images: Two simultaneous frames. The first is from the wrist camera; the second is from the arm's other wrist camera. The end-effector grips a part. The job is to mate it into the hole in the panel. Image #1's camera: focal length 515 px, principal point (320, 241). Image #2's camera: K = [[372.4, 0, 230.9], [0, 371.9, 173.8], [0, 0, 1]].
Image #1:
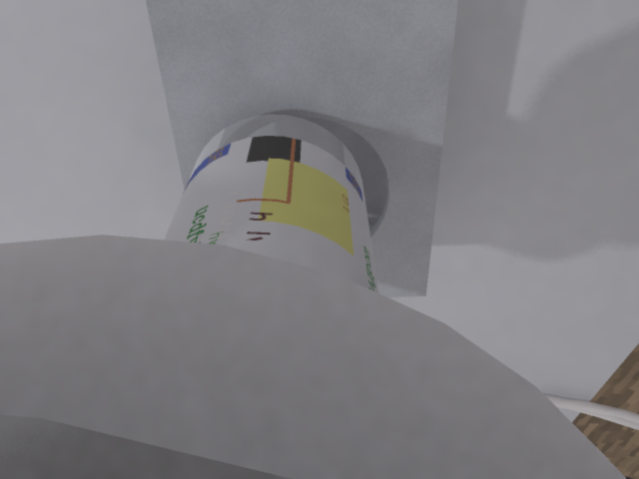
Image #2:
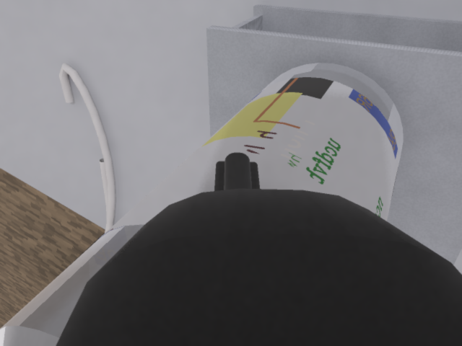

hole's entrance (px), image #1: (306, 197)
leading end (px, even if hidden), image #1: (278, 192)
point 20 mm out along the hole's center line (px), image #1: (304, 228)
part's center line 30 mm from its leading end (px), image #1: (272, 245)
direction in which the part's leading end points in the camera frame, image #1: [-0.01, -0.58, 0.81]
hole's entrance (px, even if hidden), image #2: (310, 145)
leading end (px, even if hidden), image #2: (323, 134)
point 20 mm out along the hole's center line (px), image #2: (296, 170)
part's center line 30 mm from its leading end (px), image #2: (299, 175)
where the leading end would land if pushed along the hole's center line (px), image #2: (326, 128)
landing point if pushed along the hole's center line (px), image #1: (279, 184)

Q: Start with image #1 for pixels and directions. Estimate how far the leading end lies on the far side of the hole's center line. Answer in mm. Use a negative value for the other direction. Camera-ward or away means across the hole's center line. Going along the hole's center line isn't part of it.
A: -3.9

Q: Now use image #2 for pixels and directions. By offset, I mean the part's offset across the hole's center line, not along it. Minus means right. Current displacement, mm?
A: -2.3 mm

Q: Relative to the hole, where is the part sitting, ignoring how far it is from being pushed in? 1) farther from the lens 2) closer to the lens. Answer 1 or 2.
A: 2

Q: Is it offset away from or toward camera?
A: Toward

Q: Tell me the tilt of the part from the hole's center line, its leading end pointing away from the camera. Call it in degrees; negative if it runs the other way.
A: -0.7
